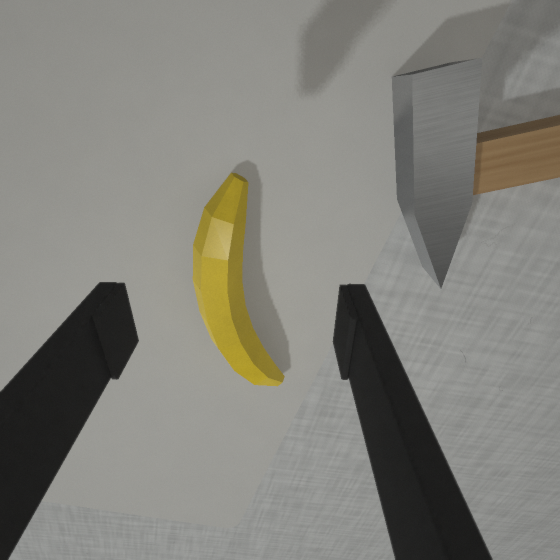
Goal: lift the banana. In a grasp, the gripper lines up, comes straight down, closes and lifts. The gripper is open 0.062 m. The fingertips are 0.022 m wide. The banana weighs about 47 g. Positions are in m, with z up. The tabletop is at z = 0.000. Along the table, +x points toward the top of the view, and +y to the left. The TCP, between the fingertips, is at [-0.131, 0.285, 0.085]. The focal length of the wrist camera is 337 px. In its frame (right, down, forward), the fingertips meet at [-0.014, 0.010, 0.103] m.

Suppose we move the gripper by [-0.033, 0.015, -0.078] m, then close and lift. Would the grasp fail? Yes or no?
No

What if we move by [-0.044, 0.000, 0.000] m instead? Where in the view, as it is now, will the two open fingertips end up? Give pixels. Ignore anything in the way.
[158, 410] and [326, 410]

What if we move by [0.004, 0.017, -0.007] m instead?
[83, 291] and [279, 293]

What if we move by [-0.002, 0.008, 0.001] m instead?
[107, 321] and [309, 322]

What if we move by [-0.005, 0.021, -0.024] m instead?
[102, 287] and [269, 289]

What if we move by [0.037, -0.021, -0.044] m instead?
[213, 160] and [382, 162]

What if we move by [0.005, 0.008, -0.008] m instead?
[114, 284] and [308, 286]

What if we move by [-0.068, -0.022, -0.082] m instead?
[240, 326] and [341, 326]
